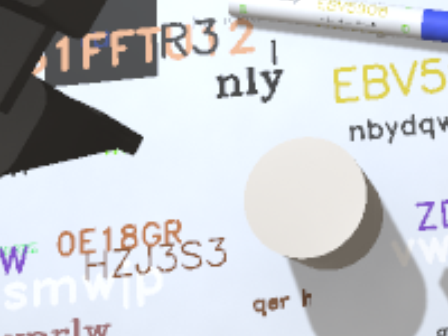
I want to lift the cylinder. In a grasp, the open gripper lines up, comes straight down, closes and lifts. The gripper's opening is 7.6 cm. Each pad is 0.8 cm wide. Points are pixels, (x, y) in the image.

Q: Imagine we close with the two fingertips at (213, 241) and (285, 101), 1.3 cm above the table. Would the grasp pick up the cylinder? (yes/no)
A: no
